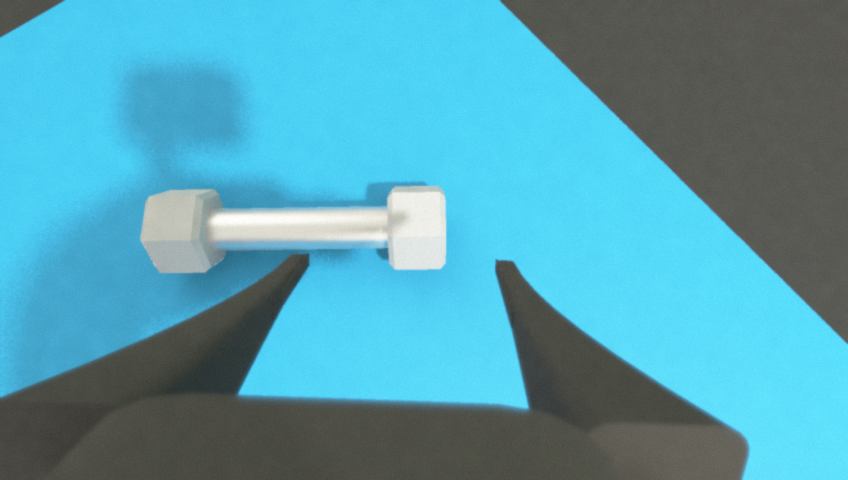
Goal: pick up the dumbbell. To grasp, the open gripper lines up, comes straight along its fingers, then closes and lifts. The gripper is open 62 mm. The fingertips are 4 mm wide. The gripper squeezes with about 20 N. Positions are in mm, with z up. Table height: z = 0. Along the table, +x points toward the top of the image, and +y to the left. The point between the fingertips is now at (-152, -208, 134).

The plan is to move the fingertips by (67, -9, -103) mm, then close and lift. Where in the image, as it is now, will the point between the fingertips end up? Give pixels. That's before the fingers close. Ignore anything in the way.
(429, 190)

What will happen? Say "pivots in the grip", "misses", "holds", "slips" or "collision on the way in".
slips

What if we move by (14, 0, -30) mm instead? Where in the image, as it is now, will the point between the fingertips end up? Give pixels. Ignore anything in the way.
(406, 245)

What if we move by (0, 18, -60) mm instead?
(368, 294)

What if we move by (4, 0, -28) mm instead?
(405, 269)

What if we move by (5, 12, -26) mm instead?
(375, 265)
